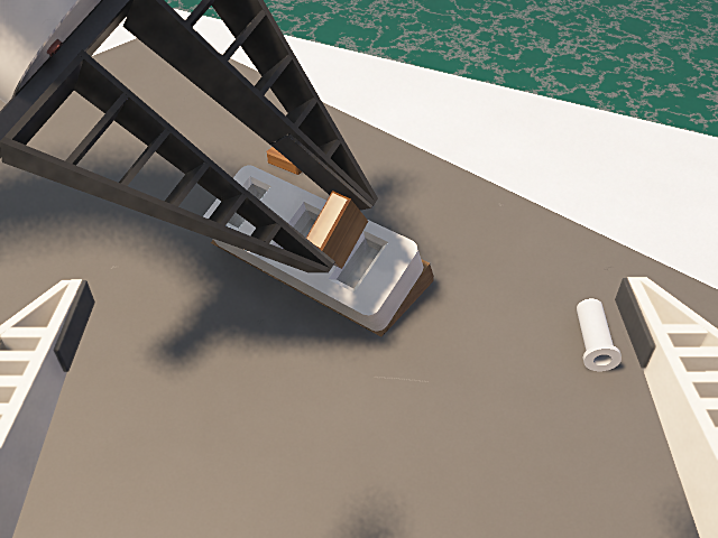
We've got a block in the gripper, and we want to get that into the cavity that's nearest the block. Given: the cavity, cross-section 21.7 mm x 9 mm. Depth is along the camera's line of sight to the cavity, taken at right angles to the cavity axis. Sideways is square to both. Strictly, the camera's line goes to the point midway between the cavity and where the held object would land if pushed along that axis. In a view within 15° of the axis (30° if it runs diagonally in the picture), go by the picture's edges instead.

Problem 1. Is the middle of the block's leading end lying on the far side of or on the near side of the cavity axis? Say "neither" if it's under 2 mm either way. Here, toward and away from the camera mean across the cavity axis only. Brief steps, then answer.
Leading end at (347, 241), cavity at (358, 260)
Gap along the axis ≈ 26.3 mm
Pushed straight in, it lands at (363, 272)
Its miss has a component of 13.2 px to the near side
Scale that way ≈ 2.14 px/mm
Offset = 13.2 / 2.14 = 6.2 mm
=> near side

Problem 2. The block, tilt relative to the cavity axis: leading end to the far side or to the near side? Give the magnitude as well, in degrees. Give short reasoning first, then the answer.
Leading end at (347, 241)
20 mm back along its center line: (330, 224)
If it were straight, that would be at (333, 213)
The difference has a component of 7.8 px to the near side
At about 2.41 px/mm, that's 7.8 / 2.41 = 3.2 mm
Its tail end leans asin(3.2 / 20) = 9° that way, so its leading end points to the far side
=> far side, 9°

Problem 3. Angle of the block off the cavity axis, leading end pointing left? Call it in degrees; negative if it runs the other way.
-7

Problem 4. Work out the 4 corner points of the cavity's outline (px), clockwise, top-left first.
(363, 235), (381, 244), (352, 286), (334, 277)

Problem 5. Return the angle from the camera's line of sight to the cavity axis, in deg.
31°

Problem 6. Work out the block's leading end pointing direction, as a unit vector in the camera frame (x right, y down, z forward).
[0.26, 0.26, 0.93]

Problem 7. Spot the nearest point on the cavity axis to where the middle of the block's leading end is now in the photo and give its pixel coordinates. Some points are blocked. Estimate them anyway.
(342, 228)

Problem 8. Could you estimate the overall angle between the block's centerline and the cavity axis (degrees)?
12°
